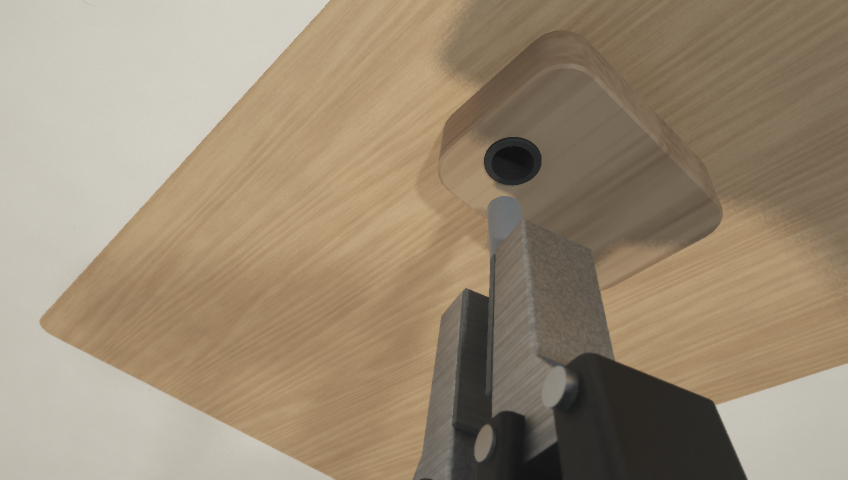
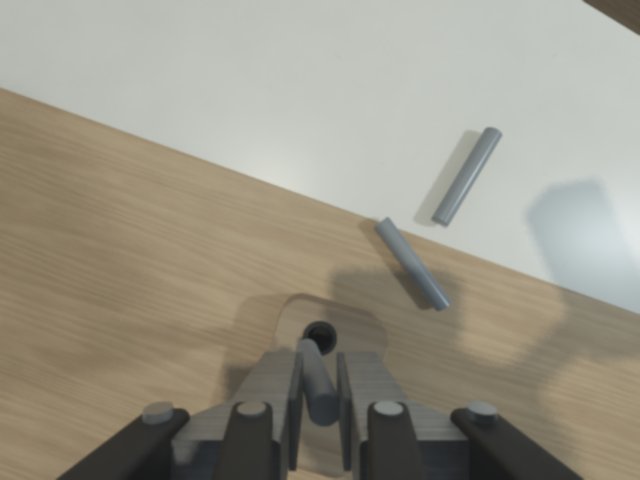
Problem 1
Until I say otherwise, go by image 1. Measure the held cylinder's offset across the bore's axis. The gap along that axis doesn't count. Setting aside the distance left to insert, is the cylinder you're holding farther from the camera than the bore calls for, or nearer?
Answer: Farther

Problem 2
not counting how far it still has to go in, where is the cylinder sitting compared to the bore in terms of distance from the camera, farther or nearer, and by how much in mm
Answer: farther, 4.3 mm

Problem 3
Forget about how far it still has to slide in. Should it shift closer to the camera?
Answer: Yes

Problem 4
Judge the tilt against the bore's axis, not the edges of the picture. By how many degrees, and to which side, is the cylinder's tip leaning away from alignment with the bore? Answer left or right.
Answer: 4 degrees, left

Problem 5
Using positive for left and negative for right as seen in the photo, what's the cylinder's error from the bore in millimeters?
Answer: +2.0 mm

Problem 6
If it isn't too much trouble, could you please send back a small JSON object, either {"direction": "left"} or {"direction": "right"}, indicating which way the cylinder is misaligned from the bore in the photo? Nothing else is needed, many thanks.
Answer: {"direction": "left"}

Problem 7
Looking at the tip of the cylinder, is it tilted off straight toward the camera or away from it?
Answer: Away

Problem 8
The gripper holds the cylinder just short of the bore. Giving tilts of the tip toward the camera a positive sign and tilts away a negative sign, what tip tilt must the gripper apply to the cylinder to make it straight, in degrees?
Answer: +7°
